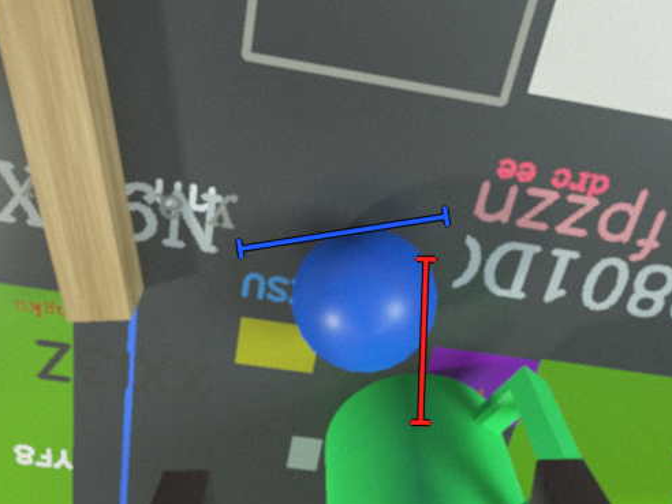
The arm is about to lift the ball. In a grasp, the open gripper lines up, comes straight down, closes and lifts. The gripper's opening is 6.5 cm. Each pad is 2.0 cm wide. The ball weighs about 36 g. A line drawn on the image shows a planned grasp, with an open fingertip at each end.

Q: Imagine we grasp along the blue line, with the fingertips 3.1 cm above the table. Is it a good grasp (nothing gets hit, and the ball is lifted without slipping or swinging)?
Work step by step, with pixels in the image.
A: Open fingertips: [240, 248] and [446, 216]
Way in: clear.
The fingers overlap it by 0.8 cm from their tips.
They only catch its edge, so the first finger pushes it aside.
Answer: No.
